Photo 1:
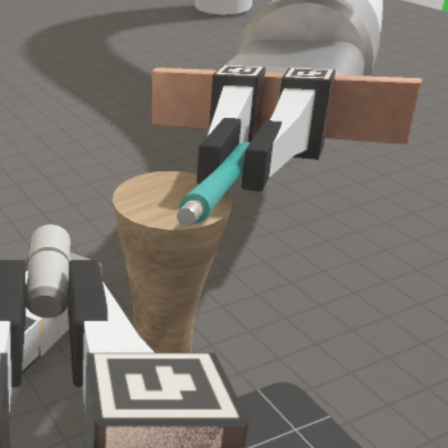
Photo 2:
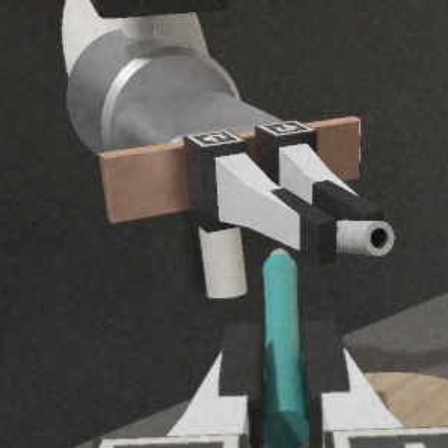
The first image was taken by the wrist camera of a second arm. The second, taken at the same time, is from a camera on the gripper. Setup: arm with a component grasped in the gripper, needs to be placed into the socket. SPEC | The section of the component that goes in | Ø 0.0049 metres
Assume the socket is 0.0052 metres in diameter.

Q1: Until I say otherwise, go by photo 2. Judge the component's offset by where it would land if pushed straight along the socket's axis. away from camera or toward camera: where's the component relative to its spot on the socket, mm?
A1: toward camera, 32.8 mm

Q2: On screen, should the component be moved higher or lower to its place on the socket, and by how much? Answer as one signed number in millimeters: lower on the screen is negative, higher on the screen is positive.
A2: +7.0 mm

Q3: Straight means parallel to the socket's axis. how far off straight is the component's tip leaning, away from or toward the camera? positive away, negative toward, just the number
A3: +20°

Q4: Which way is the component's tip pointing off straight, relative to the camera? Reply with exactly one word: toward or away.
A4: away

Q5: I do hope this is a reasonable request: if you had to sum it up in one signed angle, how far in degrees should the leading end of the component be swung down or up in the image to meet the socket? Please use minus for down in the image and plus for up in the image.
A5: -20°

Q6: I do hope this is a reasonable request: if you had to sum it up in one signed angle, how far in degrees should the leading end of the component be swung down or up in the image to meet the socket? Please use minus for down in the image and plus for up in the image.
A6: -20°

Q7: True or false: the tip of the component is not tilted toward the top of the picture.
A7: False
